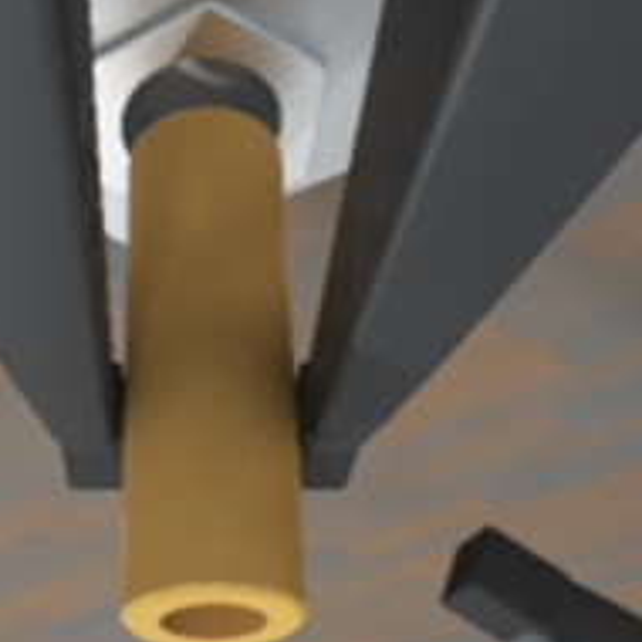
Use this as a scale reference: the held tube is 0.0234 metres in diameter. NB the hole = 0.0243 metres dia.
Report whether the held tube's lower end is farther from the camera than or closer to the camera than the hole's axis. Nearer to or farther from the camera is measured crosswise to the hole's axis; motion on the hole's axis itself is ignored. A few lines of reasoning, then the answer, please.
Tip at (204, 169), hole at (200, 127)
Gap along the axis ≈ 4.3 mm
Pushed straight in, it lands at (203, 147)
Its miss has a component of 19.9 px farther from the camera
Scale that way ≈ 5.25 px/mm
Offset = 19.9 / 5.25 = 3.8 mm
Answer: farther

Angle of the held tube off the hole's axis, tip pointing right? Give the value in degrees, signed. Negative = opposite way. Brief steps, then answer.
Tip at (204, 169)
50 mm back along its center line: (210, 464)
If it were straight, that would be at (219, 461)
The difference has a component of 8.8 px left
At about 7.5 px/mm, that's 8.8 / 7.5 = 1.2 mm
Its tail end leans asin(1.2 / 50) = 1° that way, so its tip points right
Answer: 1

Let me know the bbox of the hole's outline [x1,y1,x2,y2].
[119, 57, 282, 188]

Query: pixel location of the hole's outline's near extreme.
(197, 57)

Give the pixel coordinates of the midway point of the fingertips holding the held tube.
(206, 453)

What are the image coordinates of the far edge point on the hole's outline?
(203, 188)

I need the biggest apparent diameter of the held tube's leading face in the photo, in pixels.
155 px

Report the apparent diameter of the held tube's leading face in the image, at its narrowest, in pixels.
116 px

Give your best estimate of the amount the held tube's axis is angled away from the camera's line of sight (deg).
47°

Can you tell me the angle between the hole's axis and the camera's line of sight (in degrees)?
44°

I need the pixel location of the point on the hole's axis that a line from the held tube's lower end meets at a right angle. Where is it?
(201, 150)
